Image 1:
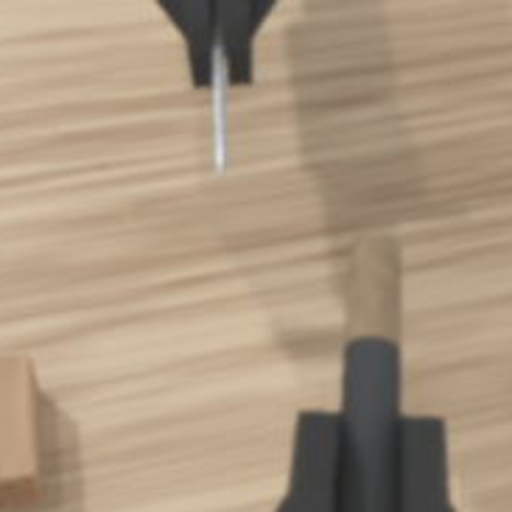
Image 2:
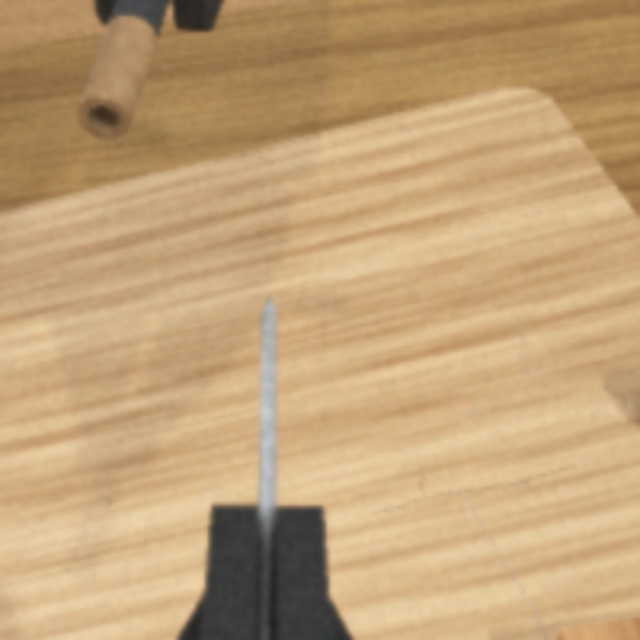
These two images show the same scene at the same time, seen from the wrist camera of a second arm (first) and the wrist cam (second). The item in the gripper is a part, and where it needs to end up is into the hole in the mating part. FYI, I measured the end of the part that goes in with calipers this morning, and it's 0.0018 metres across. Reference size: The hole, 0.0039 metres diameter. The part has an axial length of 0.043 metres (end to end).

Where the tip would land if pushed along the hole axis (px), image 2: (291, 174)
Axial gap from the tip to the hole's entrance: 19.4 mm
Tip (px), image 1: (220, 175)
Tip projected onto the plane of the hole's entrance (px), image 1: (202, 276)
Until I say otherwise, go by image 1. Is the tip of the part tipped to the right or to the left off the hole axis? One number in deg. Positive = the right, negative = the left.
8
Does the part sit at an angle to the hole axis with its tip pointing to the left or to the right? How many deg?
Right, 8°
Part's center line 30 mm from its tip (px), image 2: (267, 533)
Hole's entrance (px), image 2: (103, 119)
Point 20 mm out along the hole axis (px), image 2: (61, 241)
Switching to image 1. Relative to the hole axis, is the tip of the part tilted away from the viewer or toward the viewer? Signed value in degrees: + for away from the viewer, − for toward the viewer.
3
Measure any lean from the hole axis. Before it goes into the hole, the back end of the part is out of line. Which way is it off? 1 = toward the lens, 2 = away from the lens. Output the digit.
1
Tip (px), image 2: (269, 297)
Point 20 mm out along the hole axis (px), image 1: (377, 144)
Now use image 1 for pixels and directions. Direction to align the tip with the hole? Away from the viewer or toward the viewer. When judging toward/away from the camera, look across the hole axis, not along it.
Toward
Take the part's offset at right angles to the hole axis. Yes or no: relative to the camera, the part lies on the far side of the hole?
Yes
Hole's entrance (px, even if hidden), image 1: (374, 251)
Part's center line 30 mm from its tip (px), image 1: (218, 42)
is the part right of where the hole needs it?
no
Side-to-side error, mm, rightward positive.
-22.3 mm
